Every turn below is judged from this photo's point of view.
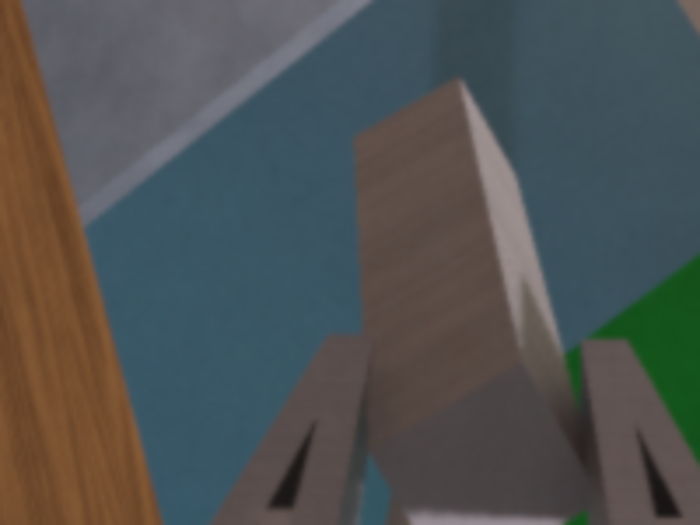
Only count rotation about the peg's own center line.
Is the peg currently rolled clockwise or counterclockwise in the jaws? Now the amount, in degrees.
counterclockwise, 29°
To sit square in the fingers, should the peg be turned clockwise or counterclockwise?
clockwise
